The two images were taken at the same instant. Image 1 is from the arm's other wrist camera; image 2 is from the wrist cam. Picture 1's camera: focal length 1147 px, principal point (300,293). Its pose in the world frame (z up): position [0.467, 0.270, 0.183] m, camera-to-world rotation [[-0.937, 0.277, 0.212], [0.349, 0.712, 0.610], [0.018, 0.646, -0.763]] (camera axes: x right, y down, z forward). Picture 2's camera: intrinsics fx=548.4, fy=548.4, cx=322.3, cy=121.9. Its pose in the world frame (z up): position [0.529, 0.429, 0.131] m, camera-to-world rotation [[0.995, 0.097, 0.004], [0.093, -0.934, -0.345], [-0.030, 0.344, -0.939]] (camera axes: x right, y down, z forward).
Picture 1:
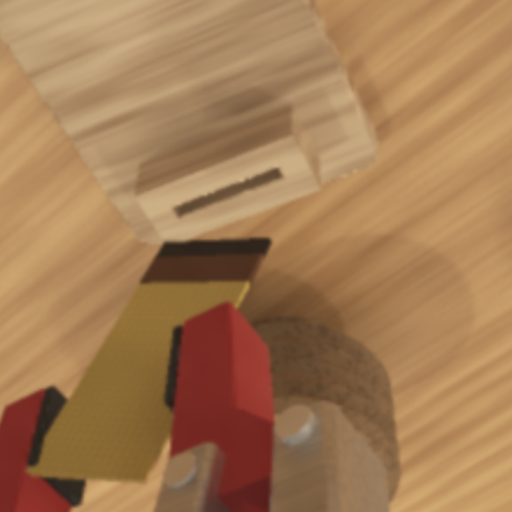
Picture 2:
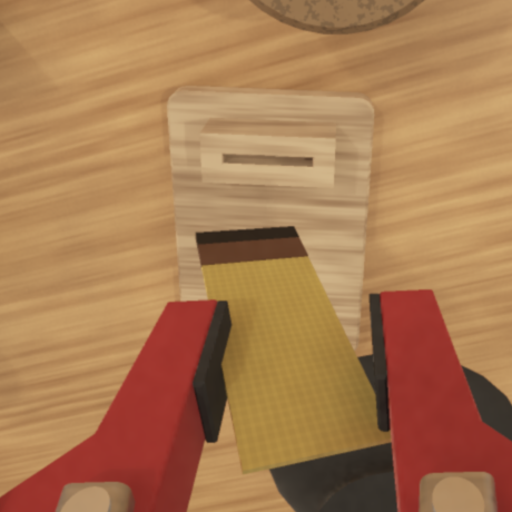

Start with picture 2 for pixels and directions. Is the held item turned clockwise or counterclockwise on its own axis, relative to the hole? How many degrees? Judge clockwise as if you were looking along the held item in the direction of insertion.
5.6° clockwise
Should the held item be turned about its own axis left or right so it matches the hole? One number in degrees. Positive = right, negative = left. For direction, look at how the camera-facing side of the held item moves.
-5.6
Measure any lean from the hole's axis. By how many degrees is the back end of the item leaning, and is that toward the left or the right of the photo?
20.3°, toward the right.
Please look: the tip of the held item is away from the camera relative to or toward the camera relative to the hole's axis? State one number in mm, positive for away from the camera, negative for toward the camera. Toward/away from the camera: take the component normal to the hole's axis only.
+5.7
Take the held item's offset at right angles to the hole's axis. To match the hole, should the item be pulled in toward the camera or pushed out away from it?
Pulled in
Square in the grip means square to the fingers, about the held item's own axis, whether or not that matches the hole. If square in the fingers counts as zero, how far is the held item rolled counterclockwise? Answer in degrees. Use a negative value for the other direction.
-13.3
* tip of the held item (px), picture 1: (217,241)
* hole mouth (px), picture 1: (227,192)
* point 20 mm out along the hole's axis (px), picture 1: (224,263)
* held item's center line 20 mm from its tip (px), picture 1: (167,329)
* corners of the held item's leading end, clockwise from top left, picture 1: (164,241), (270,237), (272,242), (166,246)
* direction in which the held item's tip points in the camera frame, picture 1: [0.32, -0.68, 0.66]
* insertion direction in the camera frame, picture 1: [-0.02, -0.65, 0.76]
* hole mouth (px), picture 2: (267,160)
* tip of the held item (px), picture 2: (246,231)
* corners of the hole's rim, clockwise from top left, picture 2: (222,154), (312,158), (312,167), (222,163)
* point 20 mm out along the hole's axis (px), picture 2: (254,202)
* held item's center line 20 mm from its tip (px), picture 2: (269,299)
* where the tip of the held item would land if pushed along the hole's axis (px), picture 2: (260,182)
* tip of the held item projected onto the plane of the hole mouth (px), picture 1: (221,166)
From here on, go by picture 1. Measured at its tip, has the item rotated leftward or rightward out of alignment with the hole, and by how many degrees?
Rightward, 19.1°
